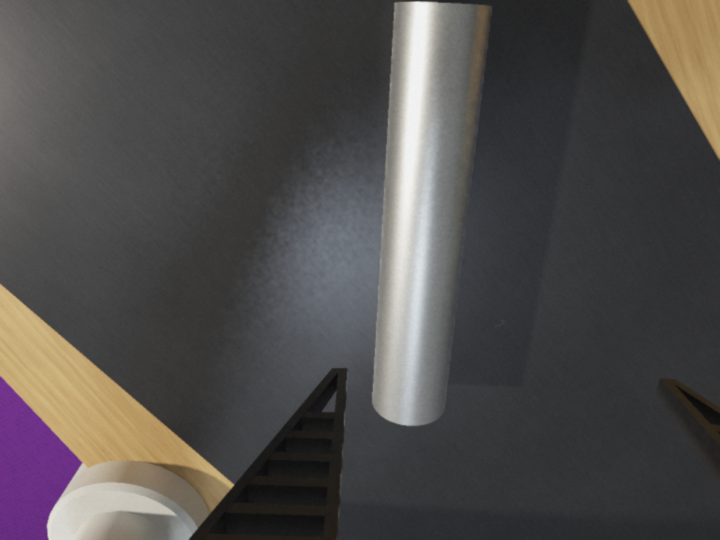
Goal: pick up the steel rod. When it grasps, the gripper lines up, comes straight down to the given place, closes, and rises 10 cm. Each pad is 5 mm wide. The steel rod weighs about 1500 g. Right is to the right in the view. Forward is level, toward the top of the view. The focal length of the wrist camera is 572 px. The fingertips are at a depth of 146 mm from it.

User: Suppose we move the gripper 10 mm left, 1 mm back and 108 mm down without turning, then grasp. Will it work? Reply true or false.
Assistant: false

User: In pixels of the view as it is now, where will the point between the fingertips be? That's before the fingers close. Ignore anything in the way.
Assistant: [425, 239]

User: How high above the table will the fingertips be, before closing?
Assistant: 28 mm
